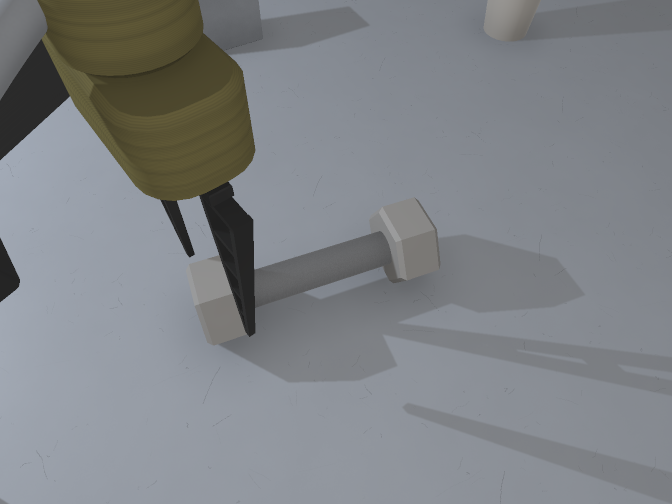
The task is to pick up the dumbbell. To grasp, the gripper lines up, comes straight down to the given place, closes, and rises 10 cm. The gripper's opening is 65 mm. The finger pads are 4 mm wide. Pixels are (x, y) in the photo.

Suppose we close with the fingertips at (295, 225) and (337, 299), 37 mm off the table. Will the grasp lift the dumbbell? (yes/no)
no
